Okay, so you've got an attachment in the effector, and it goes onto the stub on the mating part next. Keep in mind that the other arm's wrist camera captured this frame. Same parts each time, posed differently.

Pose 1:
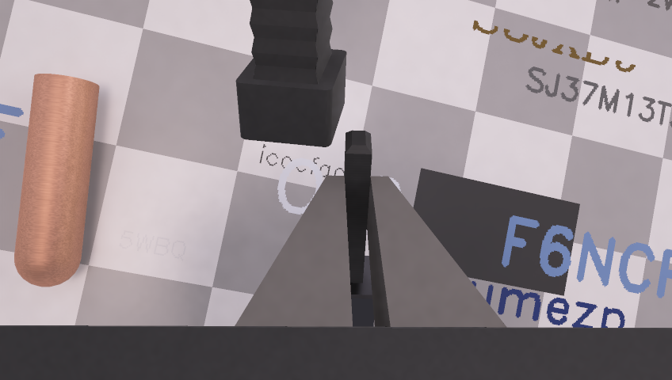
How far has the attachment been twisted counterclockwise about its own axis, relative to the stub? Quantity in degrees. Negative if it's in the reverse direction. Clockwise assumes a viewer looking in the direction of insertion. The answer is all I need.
-7
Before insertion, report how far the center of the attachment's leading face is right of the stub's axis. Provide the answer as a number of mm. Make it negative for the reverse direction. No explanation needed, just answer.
-12
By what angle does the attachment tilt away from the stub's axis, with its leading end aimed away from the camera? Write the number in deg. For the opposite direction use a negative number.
0
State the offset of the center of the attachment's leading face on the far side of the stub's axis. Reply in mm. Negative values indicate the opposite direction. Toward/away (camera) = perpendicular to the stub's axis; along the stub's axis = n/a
5
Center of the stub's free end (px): x=358, y=137
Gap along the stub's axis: 1 mm

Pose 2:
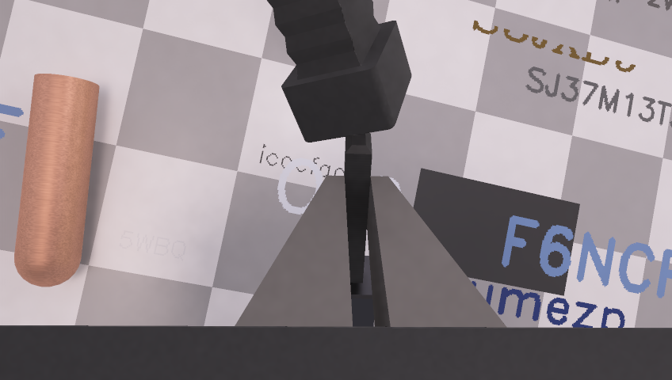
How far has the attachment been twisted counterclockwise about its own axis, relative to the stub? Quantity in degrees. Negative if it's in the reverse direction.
-15
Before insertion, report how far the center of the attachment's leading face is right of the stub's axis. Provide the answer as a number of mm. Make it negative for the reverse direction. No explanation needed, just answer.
0
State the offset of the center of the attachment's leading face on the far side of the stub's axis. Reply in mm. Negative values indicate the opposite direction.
0
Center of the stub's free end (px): x=358, y=137
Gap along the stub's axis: 6 mm

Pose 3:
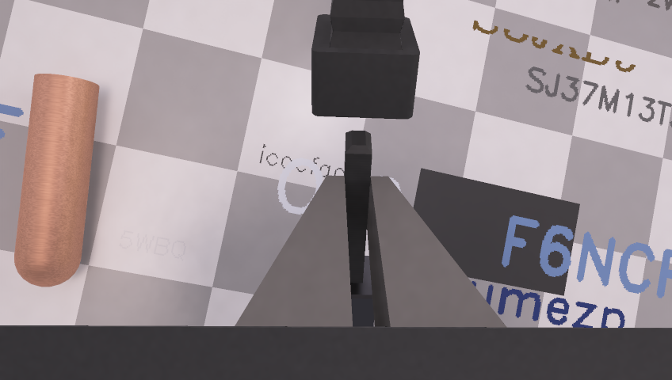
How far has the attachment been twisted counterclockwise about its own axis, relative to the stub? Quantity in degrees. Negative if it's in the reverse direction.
0
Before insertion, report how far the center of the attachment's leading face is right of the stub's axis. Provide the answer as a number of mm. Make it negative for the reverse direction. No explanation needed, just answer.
0
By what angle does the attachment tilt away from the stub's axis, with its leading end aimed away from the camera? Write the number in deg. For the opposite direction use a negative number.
0
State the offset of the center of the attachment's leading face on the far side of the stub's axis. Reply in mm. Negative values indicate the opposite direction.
0
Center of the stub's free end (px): x=358, y=137
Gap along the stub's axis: 9 mm

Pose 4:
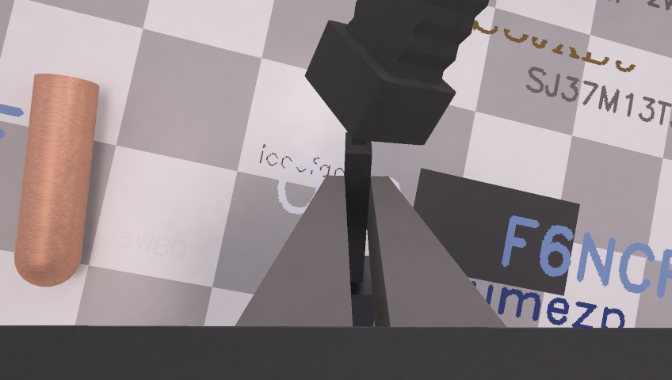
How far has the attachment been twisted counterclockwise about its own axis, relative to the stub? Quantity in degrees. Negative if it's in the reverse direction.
31
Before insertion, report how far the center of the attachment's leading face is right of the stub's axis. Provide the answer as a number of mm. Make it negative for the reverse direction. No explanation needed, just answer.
1
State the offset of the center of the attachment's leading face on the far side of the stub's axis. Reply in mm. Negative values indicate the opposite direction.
-2
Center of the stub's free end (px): x=358, y=137
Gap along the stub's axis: 7 mm

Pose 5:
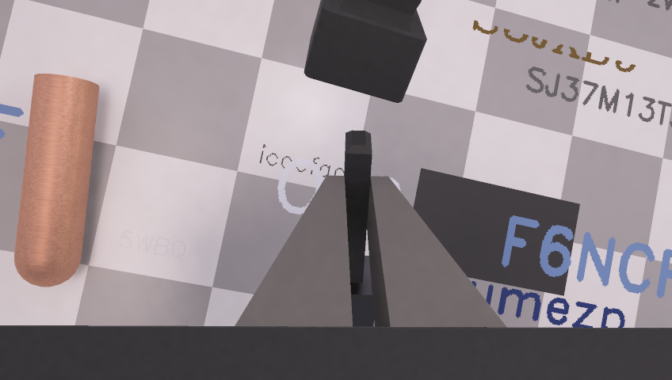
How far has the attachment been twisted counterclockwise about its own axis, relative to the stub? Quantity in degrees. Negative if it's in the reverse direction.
0
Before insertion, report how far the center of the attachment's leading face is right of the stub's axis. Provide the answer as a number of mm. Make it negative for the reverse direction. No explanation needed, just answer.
-2
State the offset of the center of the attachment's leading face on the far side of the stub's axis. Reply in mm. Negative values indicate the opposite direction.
1
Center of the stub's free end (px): x=358, y=137
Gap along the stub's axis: 14 mm

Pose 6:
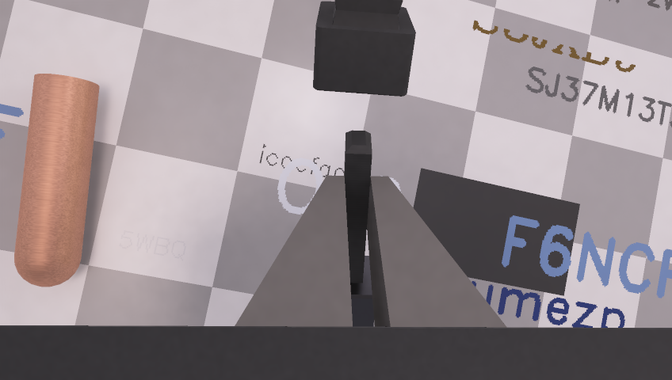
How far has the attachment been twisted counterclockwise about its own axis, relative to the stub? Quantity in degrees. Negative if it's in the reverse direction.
0
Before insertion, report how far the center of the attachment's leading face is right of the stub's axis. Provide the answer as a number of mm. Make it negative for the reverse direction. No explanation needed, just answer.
-1
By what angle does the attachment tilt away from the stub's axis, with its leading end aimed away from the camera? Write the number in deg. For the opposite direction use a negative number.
-3
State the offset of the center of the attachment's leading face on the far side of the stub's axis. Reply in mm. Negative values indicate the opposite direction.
8
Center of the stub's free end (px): x=358, y=137
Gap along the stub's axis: 9 mm

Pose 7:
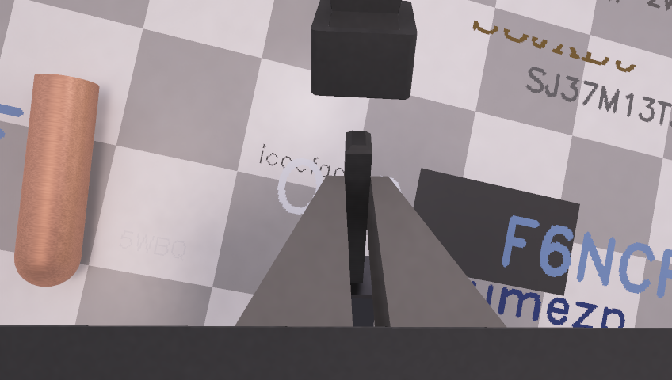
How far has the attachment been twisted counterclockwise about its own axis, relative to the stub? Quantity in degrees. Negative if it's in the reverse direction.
-2
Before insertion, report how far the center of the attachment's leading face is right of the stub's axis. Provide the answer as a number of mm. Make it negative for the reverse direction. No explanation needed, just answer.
0
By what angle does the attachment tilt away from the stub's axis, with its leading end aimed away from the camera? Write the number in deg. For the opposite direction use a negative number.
0
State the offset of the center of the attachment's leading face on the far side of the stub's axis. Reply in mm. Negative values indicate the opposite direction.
3
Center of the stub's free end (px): x=358, y=137
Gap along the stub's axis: 11 mm

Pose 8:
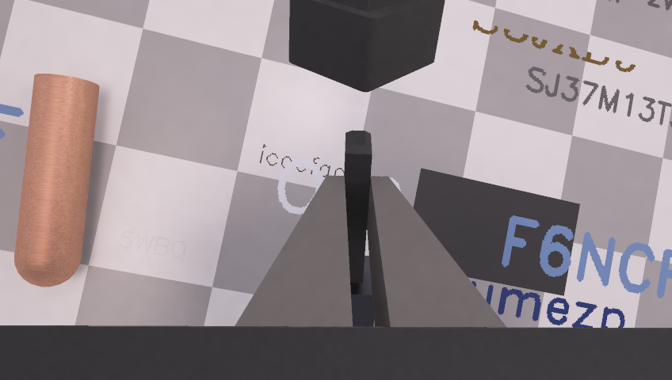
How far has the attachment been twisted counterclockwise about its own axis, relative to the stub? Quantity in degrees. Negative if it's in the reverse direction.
-39
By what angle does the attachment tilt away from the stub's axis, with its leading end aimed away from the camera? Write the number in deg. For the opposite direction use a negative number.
0
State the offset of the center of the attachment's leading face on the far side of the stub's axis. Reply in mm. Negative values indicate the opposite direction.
-3
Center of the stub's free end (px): x=358, y=137
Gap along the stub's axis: 16 mm
